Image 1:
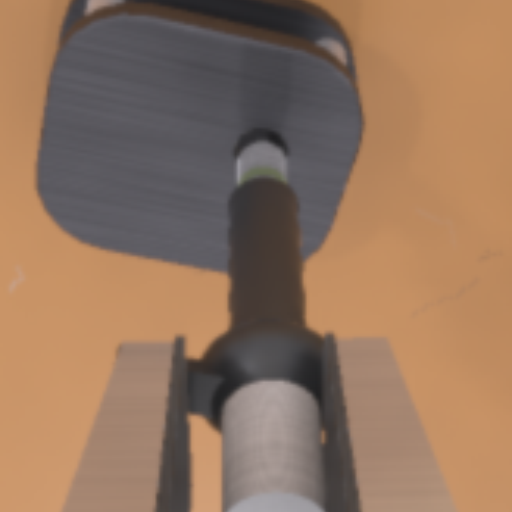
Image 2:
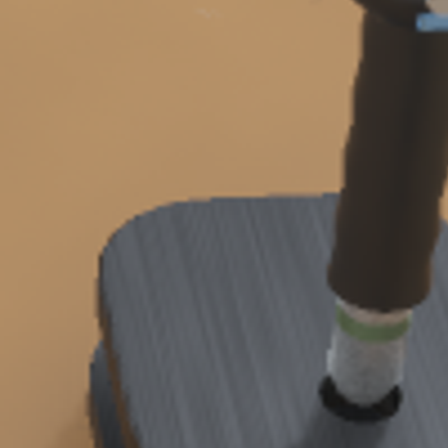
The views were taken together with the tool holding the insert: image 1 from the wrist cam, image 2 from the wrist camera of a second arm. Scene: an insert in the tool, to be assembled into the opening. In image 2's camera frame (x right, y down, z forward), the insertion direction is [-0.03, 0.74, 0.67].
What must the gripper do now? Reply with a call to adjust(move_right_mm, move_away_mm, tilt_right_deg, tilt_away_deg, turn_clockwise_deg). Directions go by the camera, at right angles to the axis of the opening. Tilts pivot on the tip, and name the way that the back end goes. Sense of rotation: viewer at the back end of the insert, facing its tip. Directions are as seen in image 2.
adjust(0.0, 0.1, 0, 0, 0)
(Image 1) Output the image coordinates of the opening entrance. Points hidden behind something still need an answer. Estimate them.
(260, 152)
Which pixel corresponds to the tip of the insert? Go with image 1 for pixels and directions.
(261, 154)
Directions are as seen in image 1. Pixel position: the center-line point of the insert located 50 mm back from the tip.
(271, 419)
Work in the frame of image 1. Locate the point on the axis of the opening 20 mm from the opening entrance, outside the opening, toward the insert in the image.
(263, 240)
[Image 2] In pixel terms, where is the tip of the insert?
(362, 389)
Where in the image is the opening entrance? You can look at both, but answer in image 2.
(360, 394)
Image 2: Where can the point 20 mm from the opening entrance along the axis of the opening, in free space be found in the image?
(388, 211)
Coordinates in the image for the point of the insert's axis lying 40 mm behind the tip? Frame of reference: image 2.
(420, 4)
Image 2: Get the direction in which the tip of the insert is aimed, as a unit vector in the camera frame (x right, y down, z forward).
[-0.03, 0.74, 0.68]
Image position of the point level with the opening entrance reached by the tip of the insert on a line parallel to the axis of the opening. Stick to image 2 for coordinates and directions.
(361, 395)
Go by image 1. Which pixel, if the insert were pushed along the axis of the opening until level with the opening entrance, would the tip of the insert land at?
(261, 152)
